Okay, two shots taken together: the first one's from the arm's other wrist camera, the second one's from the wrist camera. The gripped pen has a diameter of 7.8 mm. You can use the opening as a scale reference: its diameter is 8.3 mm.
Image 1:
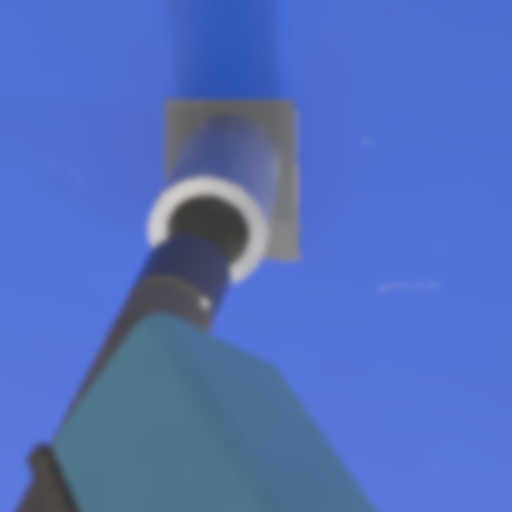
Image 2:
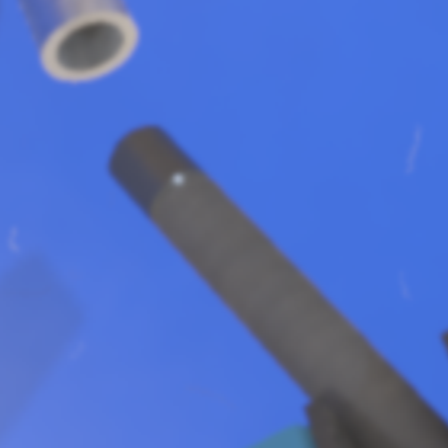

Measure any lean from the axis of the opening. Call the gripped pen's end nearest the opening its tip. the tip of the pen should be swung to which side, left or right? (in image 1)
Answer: left

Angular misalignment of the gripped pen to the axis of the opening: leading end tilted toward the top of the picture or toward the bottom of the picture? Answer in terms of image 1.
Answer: Up

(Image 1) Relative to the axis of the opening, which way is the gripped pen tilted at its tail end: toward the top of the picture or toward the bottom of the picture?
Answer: Down
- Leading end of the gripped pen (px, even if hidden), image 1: (191, 265)
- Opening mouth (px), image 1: (207, 232)
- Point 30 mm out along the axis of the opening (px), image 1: (182, 316)
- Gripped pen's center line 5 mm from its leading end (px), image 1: (178, 291)
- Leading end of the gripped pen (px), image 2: (133, 148)
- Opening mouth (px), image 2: (89, 46)
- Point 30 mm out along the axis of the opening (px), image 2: (180, 260)
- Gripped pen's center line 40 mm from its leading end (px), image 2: (376, 410)
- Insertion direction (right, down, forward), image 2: [-0.27, -0.70, 0.66]
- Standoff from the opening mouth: 15 mm
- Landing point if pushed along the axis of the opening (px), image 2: (91, 50)
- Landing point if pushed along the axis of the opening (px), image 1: (202, 228)

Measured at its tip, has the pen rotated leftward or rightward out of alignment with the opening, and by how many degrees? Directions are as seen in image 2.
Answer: Leftward, 16°
